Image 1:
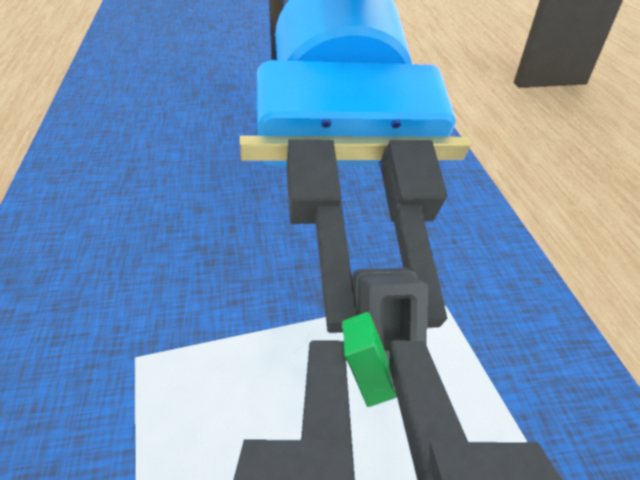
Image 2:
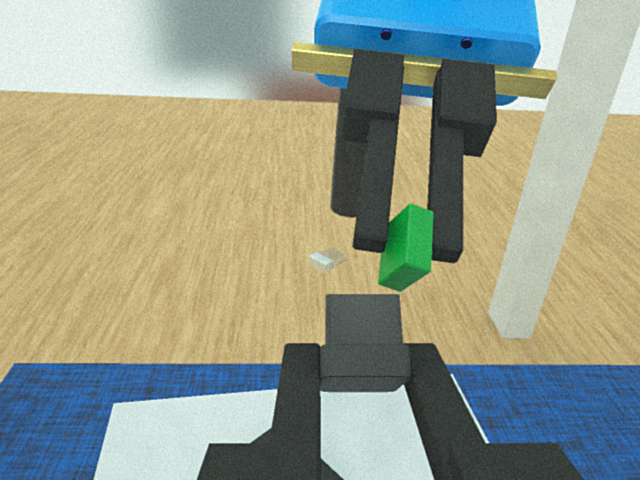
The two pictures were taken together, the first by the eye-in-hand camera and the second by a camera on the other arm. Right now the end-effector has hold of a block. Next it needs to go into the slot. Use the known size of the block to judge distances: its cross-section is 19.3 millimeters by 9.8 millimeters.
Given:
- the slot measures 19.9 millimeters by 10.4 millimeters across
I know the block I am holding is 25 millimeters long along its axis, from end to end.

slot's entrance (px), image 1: [398, 326]
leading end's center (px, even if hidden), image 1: [365, 340]
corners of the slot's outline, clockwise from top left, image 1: [385, 300], [412, 299], [411, 351], [384, 352]
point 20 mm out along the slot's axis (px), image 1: [416, 344]
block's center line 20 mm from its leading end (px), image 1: [369, 369]
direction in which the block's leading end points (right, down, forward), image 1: [0.02, -0.25, 0.97]
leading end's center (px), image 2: [403, 279]
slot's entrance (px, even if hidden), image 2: [359, 308]
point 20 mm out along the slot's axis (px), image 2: [357, 252]
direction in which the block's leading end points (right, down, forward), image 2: [-0.16, 0.84, -0.51]
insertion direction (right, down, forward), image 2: [0.00, 0.91, -0.41]
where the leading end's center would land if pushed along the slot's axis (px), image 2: [405, 309]
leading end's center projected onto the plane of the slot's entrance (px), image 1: [358, 330]
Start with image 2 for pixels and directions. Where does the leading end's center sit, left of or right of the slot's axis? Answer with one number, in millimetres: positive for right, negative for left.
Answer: 14.9
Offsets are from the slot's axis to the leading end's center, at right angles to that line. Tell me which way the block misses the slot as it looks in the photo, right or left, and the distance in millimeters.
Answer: Right, 14.9 millimeters
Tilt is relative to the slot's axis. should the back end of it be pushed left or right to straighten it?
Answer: left
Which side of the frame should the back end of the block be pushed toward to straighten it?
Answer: Left
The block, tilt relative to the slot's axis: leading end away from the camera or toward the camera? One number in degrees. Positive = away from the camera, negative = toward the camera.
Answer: -8
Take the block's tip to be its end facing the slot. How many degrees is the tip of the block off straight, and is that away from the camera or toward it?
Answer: 8°, toward the camera
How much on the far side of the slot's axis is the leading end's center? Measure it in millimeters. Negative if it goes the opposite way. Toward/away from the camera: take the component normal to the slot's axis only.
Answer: 3.0
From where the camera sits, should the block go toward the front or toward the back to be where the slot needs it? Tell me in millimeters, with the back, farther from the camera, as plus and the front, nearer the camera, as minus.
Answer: -3.0 mm
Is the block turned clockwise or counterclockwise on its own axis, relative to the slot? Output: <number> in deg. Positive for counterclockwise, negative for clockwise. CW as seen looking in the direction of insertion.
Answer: 22
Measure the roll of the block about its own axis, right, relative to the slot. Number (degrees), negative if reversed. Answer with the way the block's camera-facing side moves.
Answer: 22
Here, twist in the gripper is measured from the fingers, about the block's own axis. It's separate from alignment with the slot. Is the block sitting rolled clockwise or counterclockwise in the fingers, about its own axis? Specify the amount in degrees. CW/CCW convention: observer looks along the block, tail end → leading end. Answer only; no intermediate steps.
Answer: counterclockwise, 22°
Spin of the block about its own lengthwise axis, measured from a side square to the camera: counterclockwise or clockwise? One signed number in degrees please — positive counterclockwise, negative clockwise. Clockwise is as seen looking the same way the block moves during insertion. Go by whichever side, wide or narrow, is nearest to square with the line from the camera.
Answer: 29
